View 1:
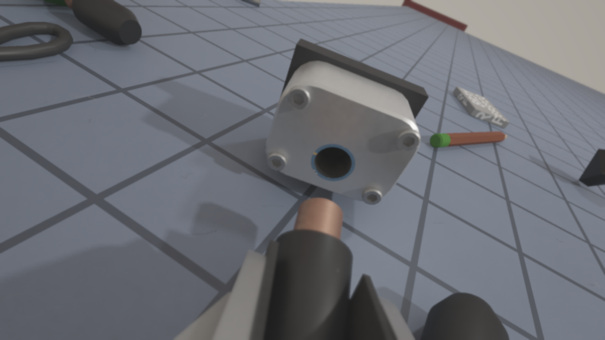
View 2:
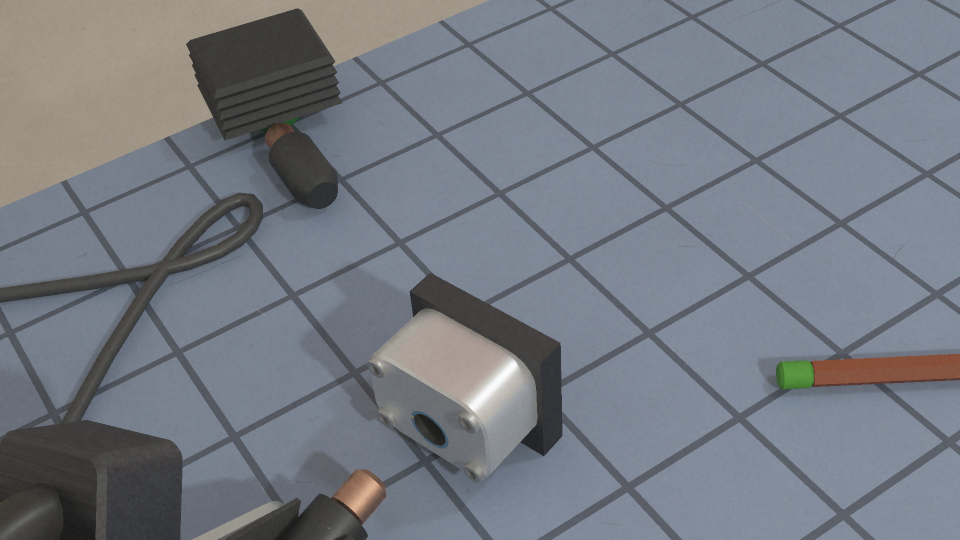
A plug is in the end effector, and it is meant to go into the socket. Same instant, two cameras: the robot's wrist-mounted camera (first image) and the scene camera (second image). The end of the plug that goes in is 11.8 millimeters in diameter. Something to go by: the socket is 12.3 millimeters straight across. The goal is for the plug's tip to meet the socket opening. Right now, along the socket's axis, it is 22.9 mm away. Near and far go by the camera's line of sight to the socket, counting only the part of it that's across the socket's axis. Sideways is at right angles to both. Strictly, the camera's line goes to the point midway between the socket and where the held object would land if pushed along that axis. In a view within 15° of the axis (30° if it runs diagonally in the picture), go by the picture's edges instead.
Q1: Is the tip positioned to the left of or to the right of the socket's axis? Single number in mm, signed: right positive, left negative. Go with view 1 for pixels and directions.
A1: -1.5
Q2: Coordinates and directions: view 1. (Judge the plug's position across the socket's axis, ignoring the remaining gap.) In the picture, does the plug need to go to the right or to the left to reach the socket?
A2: It needs to go to the right.
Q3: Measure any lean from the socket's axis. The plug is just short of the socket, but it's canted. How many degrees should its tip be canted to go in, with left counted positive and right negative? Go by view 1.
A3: +2°
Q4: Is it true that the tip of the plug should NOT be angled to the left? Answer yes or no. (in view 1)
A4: no
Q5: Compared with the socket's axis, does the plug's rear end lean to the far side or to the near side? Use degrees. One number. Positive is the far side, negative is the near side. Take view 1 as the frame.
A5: +8
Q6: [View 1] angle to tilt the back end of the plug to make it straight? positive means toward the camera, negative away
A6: +8°
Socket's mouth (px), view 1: [332, 163]
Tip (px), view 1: [321, 208]
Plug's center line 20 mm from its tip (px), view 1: [308, 277]
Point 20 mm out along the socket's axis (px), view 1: [328, 202]
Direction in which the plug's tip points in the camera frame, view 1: [0.19, -0.68, 0.71]
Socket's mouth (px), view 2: [429, 429]
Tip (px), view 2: [374, 479]
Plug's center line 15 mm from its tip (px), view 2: [340, 518]
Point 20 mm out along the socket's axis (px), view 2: [385, 474]
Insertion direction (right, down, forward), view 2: [0.62, -0.58, 0.52]
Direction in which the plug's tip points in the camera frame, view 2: [0.61, -0.68, 0.41]
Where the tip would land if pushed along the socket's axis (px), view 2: [425, 427]
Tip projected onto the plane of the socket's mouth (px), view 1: [328, 161]
